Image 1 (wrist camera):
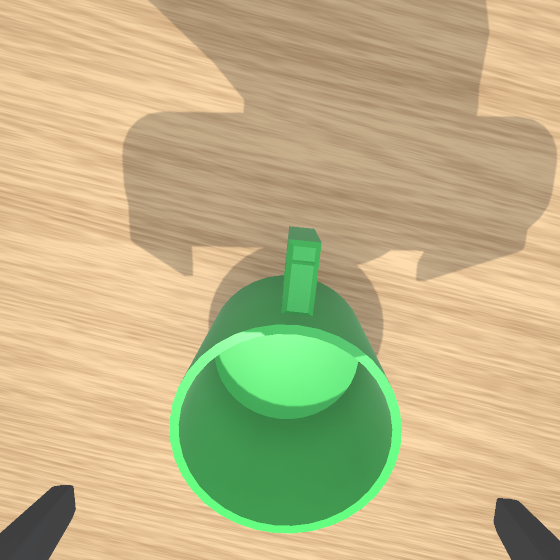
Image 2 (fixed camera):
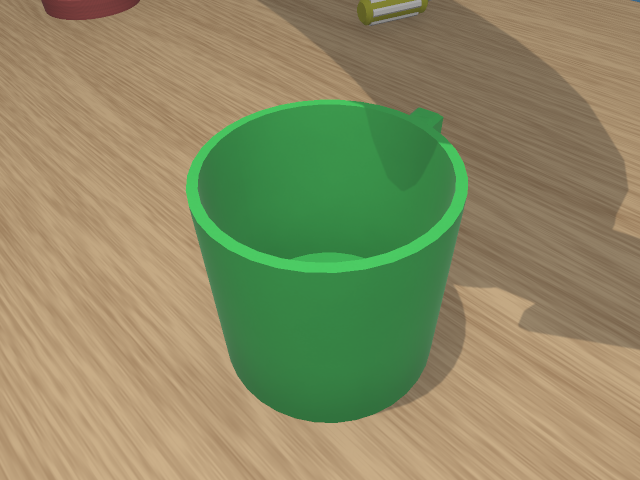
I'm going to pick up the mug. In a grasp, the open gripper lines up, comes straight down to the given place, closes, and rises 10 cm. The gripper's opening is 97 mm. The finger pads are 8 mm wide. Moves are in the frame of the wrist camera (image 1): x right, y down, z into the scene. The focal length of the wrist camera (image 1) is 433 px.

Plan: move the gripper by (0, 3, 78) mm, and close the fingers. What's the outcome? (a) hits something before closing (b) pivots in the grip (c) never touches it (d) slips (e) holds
e

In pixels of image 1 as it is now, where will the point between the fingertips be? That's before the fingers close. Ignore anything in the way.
(281, 413)

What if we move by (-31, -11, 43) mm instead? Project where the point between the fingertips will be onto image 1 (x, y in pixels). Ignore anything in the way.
(187, 402)

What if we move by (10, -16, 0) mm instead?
(324, 436)
